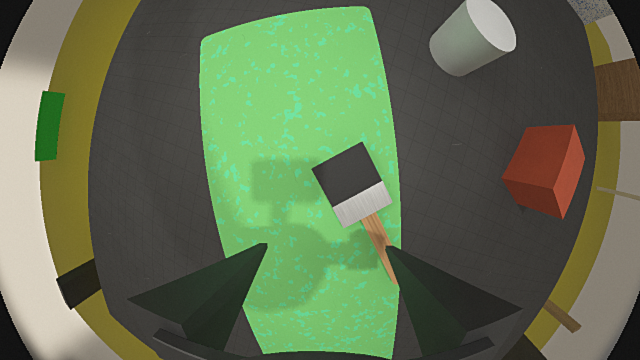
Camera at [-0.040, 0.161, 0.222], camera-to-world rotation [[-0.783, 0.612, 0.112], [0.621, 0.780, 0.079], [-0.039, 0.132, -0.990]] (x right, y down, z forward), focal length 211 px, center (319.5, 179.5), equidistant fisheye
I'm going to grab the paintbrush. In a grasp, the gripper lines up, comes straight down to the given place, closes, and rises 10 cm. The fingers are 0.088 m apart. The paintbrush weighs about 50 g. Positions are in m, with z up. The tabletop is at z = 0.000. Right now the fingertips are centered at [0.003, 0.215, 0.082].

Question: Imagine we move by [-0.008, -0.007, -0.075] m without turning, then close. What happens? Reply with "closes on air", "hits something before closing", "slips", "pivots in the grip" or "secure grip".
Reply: hits something before closing

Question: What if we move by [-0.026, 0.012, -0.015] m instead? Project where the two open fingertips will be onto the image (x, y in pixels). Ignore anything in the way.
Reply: [305, 231] and [412, 231]

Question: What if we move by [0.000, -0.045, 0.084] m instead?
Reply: [146, 241] and [376, 265]
